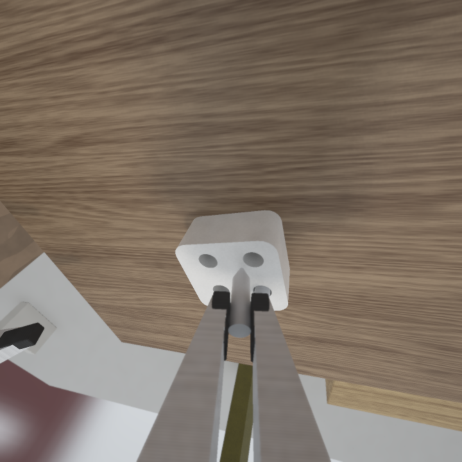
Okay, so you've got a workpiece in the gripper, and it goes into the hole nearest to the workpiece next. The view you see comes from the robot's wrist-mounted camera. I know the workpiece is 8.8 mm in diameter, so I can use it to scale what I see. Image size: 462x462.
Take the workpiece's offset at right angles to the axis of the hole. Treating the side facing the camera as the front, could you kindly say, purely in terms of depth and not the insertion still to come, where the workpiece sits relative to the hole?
Behind it

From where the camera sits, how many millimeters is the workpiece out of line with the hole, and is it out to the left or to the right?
4.6 mm, to the left

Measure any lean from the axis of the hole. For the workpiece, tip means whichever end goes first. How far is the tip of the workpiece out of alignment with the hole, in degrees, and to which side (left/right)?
9 degrees, left

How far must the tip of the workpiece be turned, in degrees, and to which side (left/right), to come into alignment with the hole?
9 degrees, right

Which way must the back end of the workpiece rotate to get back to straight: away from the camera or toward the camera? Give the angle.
Away from the camera, 8°
